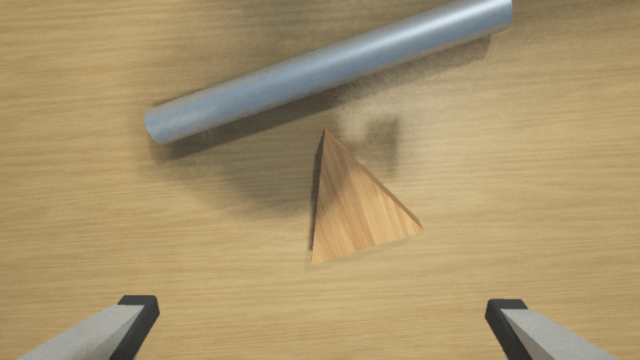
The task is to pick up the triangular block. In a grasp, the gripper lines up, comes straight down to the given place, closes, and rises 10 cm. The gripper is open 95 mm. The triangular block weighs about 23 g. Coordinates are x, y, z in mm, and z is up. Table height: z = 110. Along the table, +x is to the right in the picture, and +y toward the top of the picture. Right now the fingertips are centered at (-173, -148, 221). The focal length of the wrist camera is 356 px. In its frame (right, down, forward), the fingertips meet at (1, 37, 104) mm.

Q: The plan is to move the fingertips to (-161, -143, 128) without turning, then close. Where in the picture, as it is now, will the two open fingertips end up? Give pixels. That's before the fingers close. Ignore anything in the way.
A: (255, 176) and (435, 177)

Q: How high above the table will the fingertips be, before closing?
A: 18 mm

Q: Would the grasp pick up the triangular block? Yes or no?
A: No
